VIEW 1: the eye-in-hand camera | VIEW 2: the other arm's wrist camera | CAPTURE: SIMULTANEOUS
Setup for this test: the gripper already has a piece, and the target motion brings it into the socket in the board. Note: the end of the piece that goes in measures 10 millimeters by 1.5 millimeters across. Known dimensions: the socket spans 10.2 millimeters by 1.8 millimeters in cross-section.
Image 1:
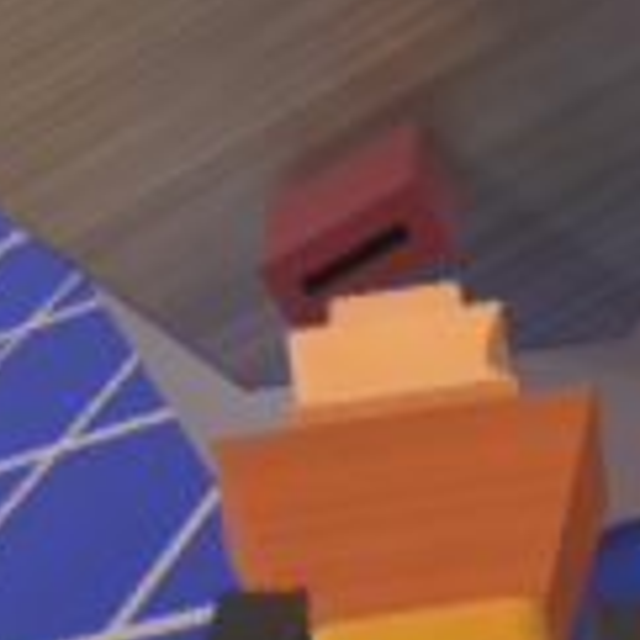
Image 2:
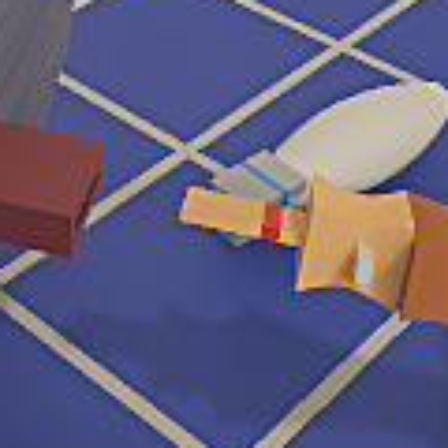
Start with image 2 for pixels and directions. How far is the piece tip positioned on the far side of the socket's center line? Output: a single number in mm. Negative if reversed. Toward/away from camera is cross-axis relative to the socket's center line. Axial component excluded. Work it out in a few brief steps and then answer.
Image 2: leading end at (184, 202), socket at (88, 198)
Image 1: leading end at (395, 299), socket at (355, 259)
Let g be the gap along the axis, d the offset away from image 2's camera, and s the offset downward in image 2
s ≈ -2.0 mm
In image 2 it looks 12.1 mm out along the axis: 0.98 g + 0.19 d = 12.1
In image 1 it looks 3.5 mm across the axis (right is positive): 1.0 d - 0.09 s = 3.5
Solving: g = 11.7 mm, d = 3.3 mm
Final answer: 3.3
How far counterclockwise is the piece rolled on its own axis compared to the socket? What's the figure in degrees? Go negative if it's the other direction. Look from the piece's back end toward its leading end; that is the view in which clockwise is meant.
-23
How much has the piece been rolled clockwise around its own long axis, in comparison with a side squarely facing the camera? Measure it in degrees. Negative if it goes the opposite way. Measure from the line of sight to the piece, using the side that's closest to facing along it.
-18
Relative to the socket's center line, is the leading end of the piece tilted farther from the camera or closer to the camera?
closer
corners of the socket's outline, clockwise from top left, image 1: (297, 280), (402, 220), (413, 238), (308, 298)
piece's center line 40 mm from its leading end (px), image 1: (421, 581)
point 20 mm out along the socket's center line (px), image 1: (345, 361)
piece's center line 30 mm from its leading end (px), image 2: (426, 255)
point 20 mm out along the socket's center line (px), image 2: (245, 231)
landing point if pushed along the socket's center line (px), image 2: (96, 184)
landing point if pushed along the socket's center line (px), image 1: (398, 244)
